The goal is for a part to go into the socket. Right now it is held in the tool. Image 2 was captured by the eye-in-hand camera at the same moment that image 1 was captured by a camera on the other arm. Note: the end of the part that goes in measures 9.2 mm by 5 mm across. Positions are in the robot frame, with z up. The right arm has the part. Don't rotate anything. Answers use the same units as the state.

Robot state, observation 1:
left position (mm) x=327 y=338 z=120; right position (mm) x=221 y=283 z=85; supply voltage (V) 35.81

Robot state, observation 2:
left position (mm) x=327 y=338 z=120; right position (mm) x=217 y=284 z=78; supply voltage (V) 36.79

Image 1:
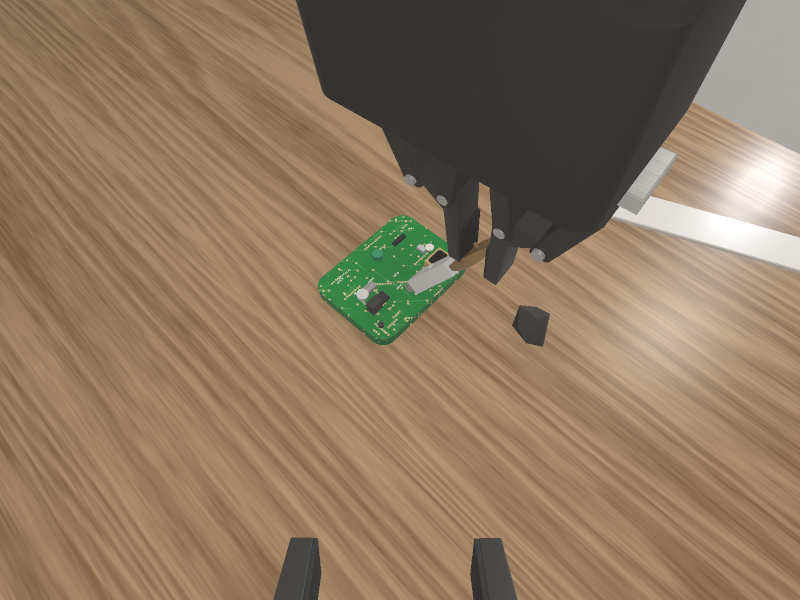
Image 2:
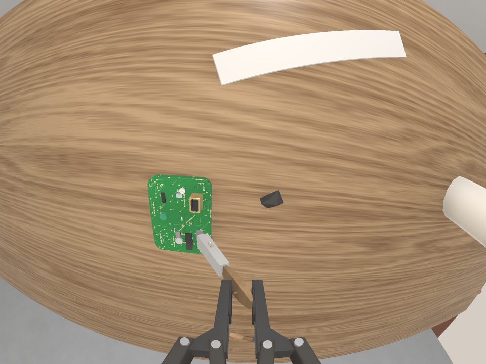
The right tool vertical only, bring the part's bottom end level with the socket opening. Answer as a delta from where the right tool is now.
x=0 y=0 z=-4
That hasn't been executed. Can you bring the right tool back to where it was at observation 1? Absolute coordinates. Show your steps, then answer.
Now at x=217 y=284 z=78
Move by x=4 y=-1 z=7
x: 217 + 4 = 221
y: 284 - 1 = 283
z: 78 + 7 = 85
Answer: x=221 y=283 z=85
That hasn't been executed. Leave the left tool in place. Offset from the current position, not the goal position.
x=0 y=0 z=0
